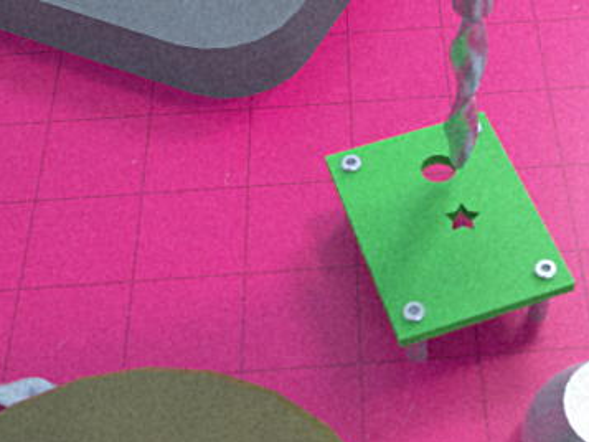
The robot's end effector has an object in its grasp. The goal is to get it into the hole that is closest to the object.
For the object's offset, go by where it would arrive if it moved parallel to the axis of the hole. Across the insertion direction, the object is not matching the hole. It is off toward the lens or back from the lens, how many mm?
Toward the lens, 3 mm.

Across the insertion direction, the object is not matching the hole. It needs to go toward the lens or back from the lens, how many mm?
Back from the lens, 3 mm.

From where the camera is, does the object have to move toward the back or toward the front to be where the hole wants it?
back

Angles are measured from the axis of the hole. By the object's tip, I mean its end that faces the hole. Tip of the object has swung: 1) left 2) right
1

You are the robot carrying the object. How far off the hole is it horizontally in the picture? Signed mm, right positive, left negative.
+5 mm

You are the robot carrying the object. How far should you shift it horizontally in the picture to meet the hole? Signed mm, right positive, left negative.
-5 mm
